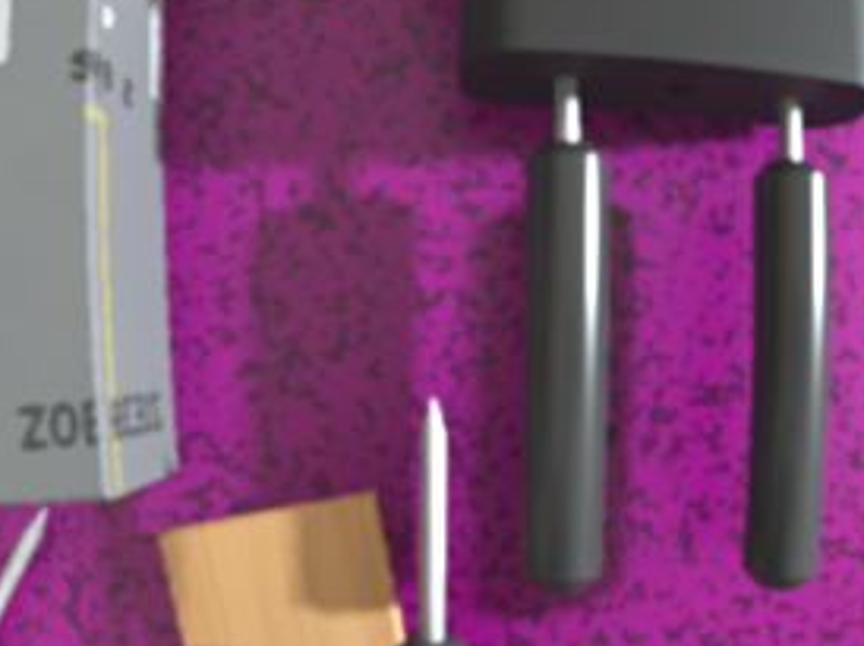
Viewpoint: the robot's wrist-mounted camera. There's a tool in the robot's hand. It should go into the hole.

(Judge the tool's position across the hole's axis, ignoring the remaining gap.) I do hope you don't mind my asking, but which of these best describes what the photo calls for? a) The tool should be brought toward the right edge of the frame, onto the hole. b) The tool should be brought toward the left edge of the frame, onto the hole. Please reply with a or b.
a
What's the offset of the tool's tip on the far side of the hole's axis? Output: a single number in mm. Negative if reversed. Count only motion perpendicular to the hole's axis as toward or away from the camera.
-10.6
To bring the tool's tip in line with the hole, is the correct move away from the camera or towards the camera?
away
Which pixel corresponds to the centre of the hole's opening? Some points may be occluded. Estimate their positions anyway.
(680, 89)
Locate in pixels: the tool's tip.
(432, 399)
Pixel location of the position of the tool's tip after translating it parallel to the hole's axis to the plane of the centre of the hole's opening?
(436, 58)
